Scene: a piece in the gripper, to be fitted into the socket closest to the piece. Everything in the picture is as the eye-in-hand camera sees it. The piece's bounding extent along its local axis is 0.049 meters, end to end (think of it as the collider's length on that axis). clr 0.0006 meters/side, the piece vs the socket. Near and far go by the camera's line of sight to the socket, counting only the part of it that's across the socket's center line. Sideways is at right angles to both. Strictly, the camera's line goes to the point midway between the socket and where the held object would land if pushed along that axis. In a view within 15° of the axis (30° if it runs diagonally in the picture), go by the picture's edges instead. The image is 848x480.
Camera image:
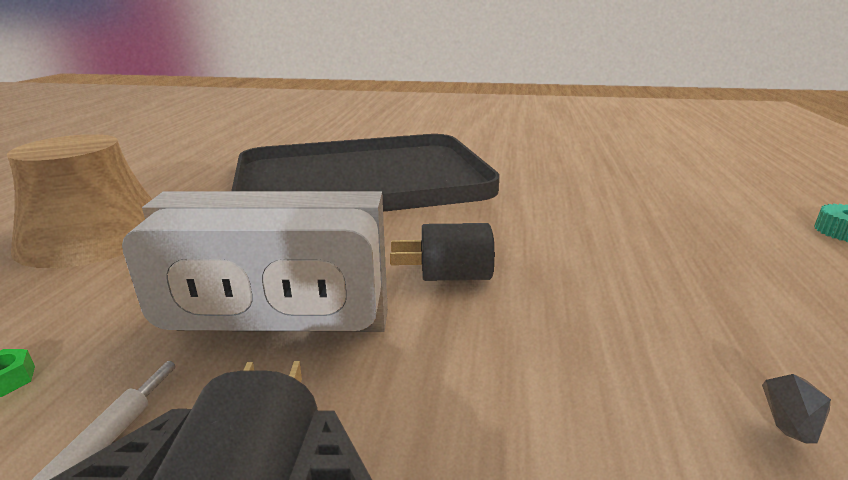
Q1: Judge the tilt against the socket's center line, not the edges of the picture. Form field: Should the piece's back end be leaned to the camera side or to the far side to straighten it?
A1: The back end should be leaned 3° to the far side.

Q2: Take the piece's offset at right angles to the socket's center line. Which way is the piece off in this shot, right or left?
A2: It's off to the right.

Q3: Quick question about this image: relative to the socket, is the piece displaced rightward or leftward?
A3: It's displaced rightward.

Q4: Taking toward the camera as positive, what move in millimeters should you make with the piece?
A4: -2.3 mm
